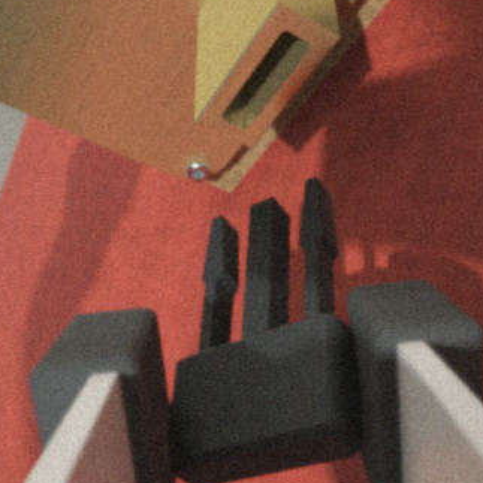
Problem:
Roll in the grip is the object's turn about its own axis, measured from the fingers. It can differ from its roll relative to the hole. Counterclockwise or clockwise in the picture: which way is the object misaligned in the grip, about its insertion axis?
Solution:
counterclockwise

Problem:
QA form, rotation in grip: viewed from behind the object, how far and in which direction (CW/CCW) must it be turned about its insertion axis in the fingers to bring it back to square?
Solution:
29° CW

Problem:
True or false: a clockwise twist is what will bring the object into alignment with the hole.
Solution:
False

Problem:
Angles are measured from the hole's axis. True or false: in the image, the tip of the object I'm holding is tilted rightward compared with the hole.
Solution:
True

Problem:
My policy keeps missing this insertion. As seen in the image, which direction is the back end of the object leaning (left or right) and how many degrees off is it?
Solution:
Left, 4 degrees

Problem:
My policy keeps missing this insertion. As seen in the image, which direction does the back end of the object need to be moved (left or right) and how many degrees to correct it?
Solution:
Right, 4 degrees
